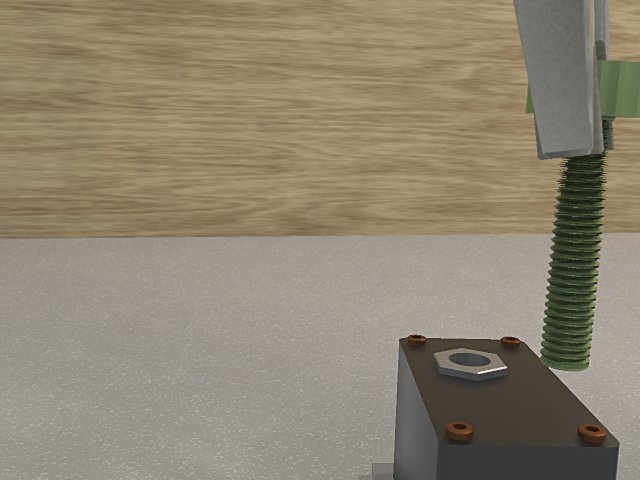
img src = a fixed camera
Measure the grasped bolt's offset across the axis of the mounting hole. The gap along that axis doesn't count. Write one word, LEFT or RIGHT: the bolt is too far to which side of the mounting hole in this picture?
RIGHT

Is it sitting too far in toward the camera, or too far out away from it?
Too far in toward the camera

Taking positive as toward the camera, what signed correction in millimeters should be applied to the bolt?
-30.2 mm
